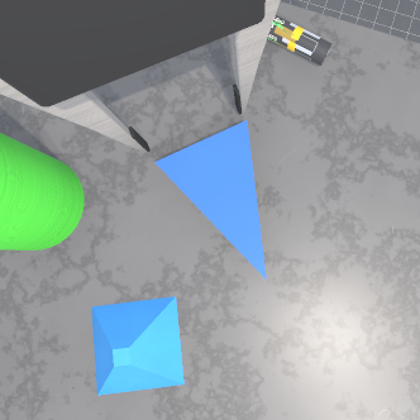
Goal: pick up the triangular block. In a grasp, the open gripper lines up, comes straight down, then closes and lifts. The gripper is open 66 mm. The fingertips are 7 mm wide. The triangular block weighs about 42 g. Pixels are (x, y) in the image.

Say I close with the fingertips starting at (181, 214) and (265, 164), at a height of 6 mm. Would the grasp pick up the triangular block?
Yes
